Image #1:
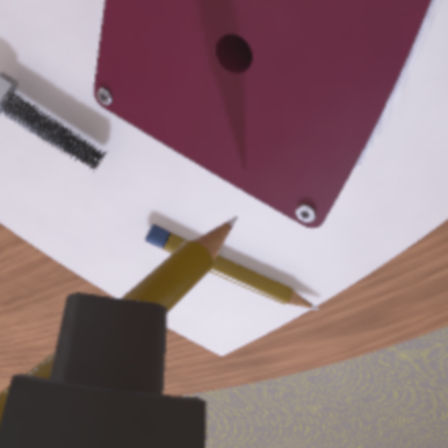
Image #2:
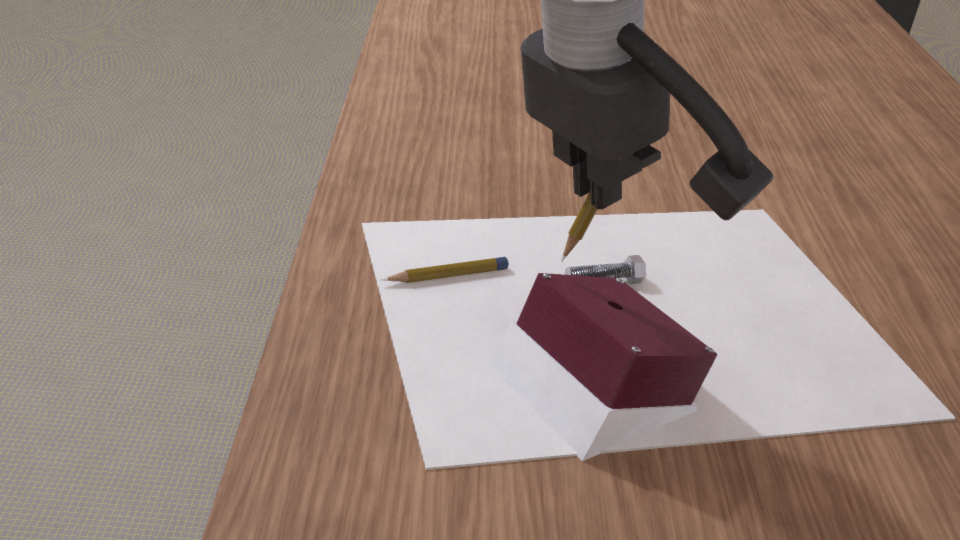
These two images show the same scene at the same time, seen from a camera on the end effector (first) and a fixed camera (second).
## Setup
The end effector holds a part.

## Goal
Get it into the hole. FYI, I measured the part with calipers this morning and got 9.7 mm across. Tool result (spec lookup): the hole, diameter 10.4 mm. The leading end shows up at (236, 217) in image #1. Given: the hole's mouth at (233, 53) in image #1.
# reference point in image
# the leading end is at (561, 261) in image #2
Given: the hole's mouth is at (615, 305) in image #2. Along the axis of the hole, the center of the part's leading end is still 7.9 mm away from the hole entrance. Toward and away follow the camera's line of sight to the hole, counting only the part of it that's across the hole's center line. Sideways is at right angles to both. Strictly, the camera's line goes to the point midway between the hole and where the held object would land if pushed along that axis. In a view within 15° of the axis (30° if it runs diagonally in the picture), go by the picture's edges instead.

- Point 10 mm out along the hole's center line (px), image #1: (214, 68)
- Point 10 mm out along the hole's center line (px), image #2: (621, 291)
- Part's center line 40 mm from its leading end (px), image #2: (589, 207)
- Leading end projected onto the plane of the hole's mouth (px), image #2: (556, 272)
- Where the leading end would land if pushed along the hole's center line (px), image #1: (249, 201)
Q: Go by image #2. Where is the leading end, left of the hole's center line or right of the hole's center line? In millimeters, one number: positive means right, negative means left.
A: -42.4
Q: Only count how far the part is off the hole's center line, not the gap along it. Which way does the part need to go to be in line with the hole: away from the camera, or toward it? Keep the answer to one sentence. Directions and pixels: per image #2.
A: It needs to go toward the camera.
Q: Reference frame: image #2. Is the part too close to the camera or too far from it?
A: Too far
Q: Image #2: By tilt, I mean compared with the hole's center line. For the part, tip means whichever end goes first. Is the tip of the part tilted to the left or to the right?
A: The tip is tilted to the left.
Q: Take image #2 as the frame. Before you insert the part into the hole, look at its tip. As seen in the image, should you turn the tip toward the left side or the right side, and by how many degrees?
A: The right side, 4 degrees
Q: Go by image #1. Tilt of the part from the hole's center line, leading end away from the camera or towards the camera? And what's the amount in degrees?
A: Away, 1°
